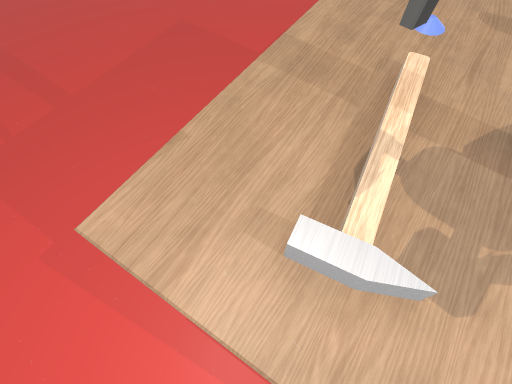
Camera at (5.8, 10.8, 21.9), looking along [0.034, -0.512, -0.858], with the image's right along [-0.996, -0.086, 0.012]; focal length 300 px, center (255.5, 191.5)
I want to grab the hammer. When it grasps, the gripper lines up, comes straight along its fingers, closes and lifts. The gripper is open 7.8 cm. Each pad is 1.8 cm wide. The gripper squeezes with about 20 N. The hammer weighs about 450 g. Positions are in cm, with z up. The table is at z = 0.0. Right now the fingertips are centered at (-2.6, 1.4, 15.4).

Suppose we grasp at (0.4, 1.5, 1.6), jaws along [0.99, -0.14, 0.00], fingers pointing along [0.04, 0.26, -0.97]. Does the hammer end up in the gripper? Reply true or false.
true
